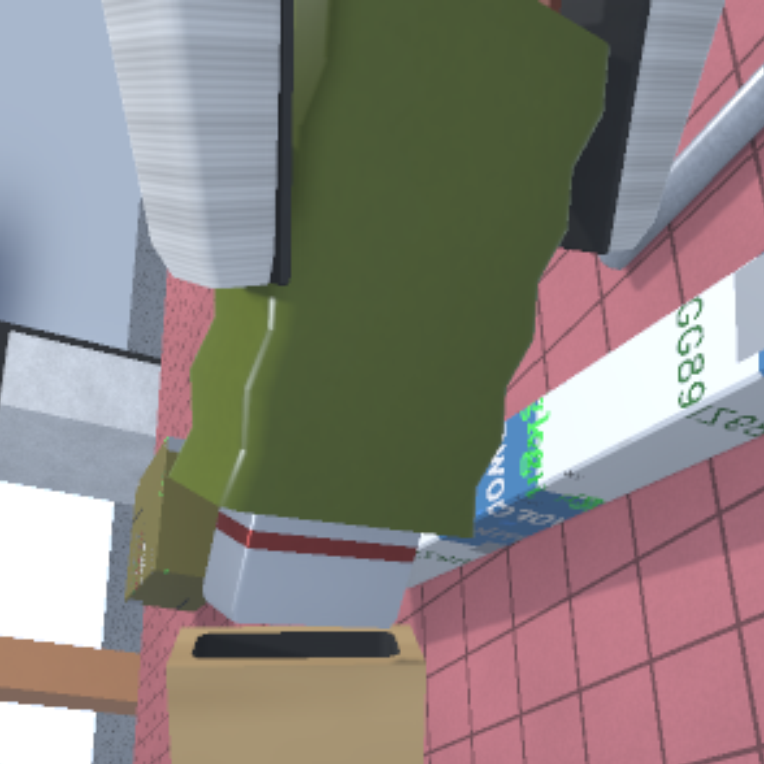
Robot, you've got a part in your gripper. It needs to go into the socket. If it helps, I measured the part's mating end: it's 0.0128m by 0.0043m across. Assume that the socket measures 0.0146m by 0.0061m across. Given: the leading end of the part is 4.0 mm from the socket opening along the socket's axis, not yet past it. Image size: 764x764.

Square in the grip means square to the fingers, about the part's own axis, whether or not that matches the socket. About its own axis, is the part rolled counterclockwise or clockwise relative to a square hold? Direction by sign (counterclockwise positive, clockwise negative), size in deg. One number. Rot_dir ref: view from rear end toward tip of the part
-2

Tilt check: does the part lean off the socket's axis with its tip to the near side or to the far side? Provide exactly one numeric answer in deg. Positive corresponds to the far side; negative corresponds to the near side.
0

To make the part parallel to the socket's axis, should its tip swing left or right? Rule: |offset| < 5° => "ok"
Right

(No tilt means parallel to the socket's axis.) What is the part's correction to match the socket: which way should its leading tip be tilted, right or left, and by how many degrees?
Right, 14 degrees

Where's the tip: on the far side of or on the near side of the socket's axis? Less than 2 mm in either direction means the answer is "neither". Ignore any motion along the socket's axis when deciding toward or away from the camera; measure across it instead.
Near side

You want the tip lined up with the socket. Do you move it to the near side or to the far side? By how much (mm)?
6.0 mm to the far side

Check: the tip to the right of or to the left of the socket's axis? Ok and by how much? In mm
0.4 mm right

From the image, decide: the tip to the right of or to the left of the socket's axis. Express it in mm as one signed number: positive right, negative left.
+0.4

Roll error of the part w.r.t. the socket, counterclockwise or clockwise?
Counterclockwise
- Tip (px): (300, 614)
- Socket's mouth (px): (295, 644)
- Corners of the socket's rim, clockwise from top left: (198, 633), (392, 630), (402, 656), (189, 659)
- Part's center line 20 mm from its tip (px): (382, 293)
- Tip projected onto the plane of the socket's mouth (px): (301, 673)
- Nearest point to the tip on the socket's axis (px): (294, 590)
